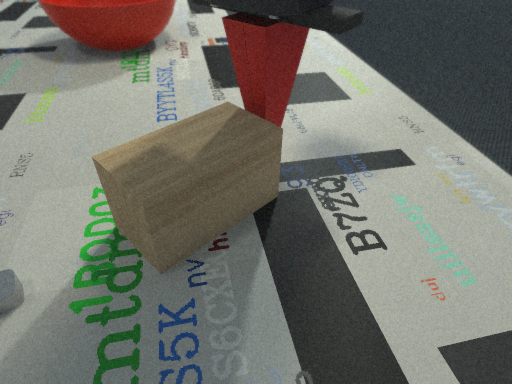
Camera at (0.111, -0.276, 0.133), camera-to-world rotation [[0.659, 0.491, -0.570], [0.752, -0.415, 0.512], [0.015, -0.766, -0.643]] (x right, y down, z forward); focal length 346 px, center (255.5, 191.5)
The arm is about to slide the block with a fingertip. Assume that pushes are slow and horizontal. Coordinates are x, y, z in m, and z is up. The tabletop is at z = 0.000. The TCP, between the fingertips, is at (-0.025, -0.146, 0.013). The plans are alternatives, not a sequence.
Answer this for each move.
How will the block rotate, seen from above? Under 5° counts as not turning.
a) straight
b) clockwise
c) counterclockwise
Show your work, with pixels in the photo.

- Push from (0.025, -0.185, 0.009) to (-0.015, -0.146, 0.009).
Center of mass: (198, 179)
Path: (274, 220) to (275, 159)
Looking along the push, its line passes 0.041 m right of the center of mass.
Pushing on the right turns it counterclockwise.
Answer: c

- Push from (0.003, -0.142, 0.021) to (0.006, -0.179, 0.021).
Center of mass: (198, 179)
Path: (302, 153) to (259, 179)
Looking along the push, its line passes 0.021 m left of the center of mass.
Pushing on the left turns it clockwise.
Answer: b

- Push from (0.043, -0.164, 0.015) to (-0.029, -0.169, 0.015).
Center of mass: (198, 179)
Path: (330, 212) to (234, 154)
Looking along the push, its line passes 0.036 m right of the center of mass.
Pushing on the right turns it counterclockwise.
Answer: c
